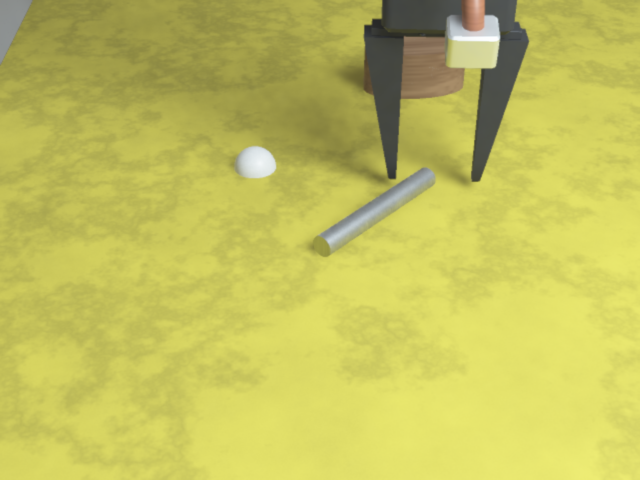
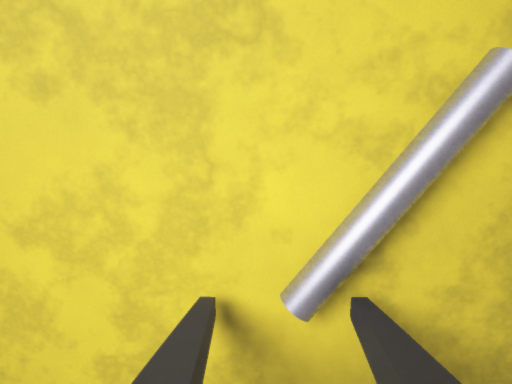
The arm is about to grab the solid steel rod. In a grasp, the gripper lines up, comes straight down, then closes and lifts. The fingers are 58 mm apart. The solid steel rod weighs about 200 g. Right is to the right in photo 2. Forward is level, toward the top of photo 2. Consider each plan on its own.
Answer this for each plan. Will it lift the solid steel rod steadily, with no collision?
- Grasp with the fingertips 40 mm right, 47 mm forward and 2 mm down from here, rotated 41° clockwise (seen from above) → Yes.
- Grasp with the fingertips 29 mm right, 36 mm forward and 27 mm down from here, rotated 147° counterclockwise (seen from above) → No.
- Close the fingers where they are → No.
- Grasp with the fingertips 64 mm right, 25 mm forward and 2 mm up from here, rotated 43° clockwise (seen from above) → No.
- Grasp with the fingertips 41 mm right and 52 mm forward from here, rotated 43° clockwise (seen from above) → Yes.
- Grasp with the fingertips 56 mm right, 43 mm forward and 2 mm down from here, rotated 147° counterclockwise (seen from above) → Yes.
